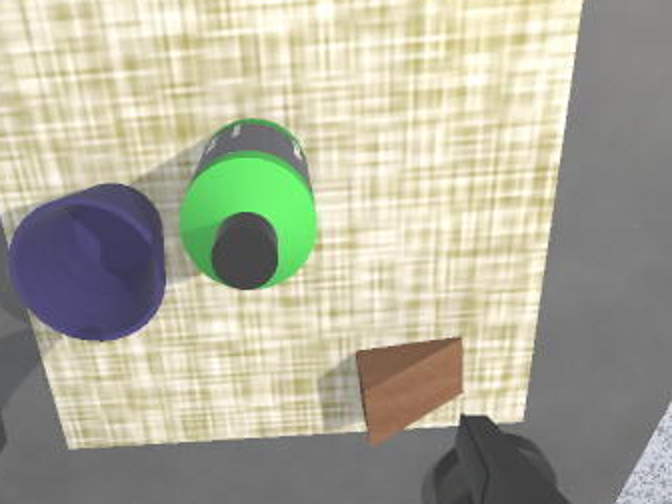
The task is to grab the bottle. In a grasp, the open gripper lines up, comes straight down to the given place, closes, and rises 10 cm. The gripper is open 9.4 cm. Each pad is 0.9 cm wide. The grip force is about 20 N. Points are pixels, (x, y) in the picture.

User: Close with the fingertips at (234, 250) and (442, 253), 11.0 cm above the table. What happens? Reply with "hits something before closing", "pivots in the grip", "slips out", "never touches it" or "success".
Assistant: hits something before closing
